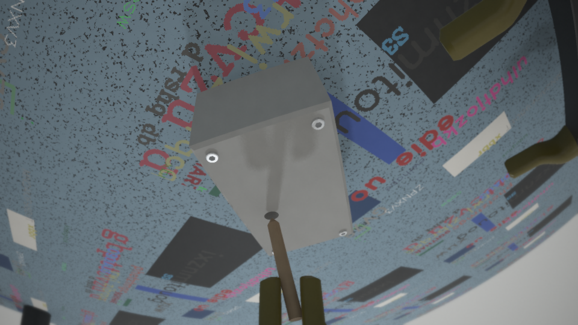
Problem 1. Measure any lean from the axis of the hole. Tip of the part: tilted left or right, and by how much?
Left by 3°
